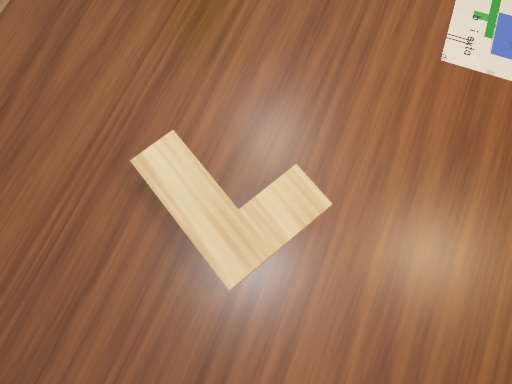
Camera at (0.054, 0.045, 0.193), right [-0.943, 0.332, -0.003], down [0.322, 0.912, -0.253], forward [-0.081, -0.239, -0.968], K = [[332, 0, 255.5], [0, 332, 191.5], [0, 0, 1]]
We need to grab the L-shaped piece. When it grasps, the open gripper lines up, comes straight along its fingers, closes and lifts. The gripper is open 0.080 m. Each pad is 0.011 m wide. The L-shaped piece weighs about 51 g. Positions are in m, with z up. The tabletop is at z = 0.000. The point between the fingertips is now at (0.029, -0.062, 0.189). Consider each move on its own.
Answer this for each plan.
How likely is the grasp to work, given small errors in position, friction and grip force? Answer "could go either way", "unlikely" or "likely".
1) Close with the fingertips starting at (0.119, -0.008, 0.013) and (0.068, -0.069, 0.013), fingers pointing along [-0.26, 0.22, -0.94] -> unlikely
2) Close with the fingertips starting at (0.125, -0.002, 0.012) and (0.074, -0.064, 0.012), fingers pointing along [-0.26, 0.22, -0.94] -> unlikely
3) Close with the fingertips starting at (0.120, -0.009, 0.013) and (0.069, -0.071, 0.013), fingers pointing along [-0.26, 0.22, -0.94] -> unlikely
